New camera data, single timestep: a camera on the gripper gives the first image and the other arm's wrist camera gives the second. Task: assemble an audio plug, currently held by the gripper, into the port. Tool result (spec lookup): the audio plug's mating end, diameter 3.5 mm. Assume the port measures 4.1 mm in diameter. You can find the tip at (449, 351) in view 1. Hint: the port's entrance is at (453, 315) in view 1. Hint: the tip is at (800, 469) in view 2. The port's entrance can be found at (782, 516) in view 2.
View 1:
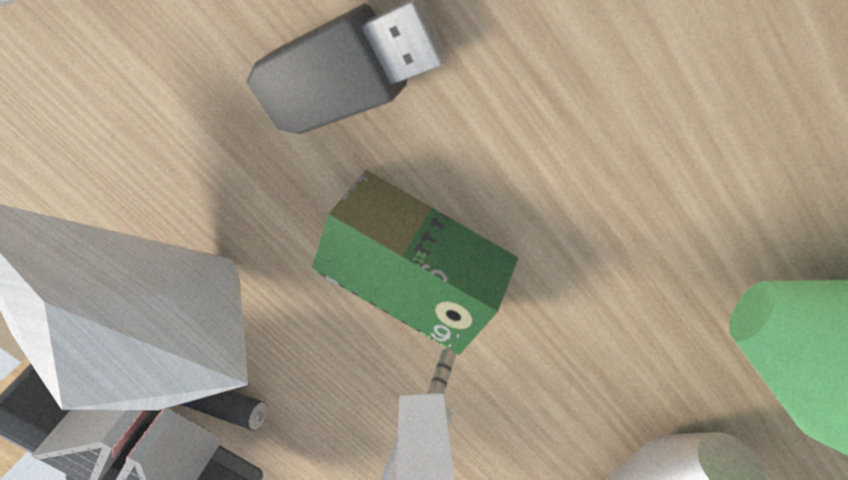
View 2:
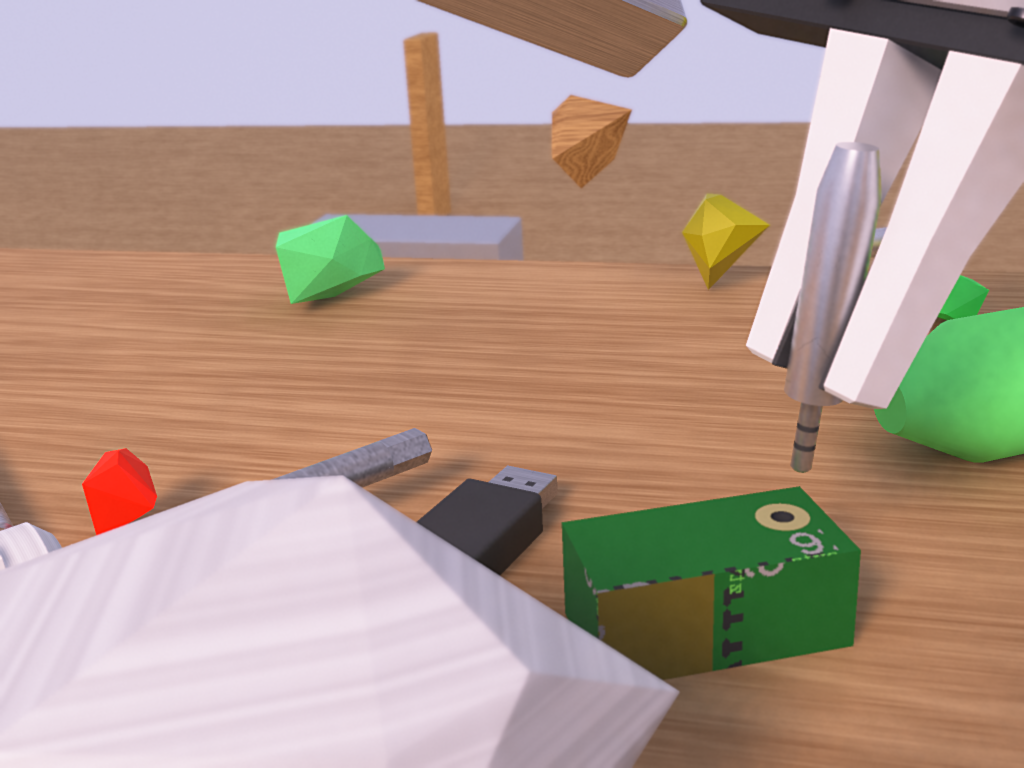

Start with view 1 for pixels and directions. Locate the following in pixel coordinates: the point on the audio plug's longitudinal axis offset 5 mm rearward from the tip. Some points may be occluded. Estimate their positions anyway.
(443, 370)
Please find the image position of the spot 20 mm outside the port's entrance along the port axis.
(421, 385)
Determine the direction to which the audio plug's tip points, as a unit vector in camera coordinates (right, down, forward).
[0.31, -0.70, 0.64]
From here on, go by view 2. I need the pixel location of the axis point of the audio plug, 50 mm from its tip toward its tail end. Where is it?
(852, 174)
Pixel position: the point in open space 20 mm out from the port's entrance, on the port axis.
(787, 409)
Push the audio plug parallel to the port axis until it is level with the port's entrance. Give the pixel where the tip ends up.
(797, 516)
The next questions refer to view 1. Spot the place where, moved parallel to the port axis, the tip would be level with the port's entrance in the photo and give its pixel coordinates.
(462, 321)
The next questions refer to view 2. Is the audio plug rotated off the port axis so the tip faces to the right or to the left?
Left
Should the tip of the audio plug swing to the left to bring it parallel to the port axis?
No
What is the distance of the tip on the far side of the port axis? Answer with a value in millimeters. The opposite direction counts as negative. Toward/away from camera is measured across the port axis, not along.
0.7
